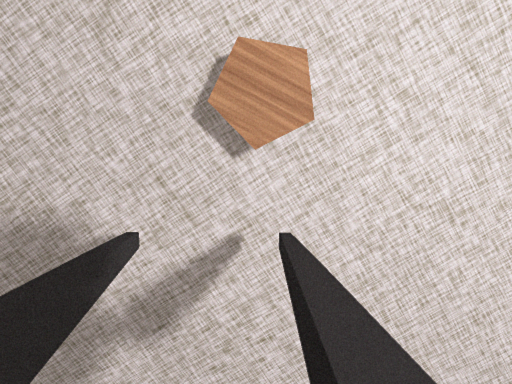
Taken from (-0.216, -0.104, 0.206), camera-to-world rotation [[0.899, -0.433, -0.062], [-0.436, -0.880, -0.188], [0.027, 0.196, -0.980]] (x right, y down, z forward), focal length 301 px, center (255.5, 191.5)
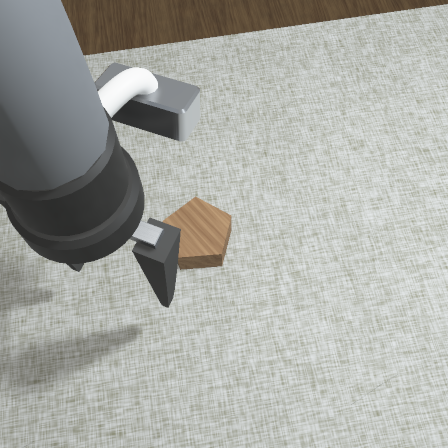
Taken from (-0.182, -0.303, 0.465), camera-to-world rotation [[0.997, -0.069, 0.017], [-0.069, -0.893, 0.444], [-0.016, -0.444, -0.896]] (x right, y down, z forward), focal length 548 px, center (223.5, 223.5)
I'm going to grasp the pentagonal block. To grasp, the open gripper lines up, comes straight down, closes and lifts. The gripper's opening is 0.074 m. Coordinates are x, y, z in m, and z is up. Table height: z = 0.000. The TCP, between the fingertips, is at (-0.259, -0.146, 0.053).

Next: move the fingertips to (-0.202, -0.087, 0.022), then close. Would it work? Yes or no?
Yes

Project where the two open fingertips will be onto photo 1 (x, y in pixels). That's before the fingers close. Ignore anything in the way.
(192, 93) and (318, 95)

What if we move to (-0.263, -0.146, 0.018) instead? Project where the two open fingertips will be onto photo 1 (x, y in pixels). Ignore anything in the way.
(153, 222) and (267, 222)

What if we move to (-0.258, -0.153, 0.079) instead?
(129, 272) and (293, 272)
